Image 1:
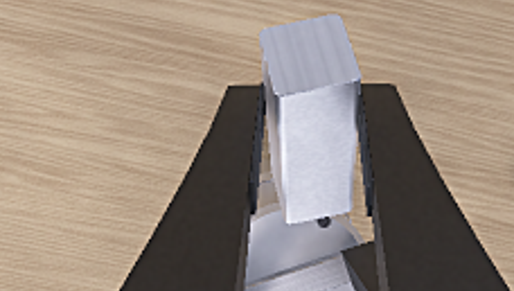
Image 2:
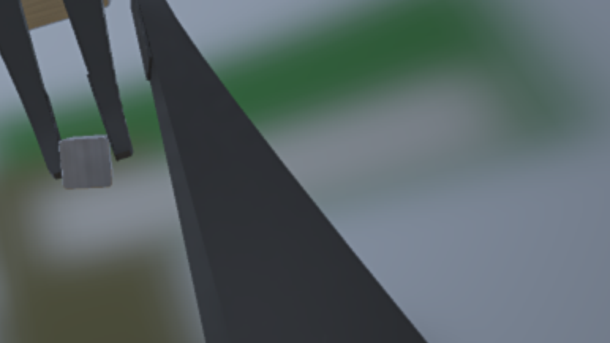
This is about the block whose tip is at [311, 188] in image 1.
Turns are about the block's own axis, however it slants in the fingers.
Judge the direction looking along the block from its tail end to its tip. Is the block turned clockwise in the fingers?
No
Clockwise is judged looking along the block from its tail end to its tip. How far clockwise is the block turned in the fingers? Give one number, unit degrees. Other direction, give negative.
-13
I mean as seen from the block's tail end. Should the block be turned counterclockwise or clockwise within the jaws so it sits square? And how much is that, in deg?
Clockwise, 13°
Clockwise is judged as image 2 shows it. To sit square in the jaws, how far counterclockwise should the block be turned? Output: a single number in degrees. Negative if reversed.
13
